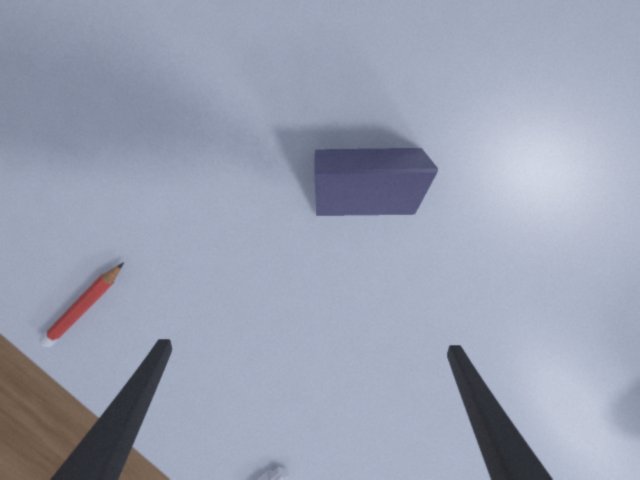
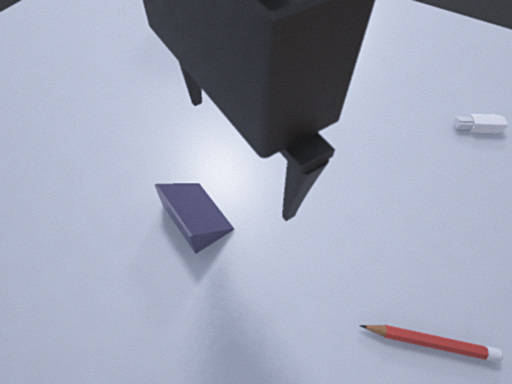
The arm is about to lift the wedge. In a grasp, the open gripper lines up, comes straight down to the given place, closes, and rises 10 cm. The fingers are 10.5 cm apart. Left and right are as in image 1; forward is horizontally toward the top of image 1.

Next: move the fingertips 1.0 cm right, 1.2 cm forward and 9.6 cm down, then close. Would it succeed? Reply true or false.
false
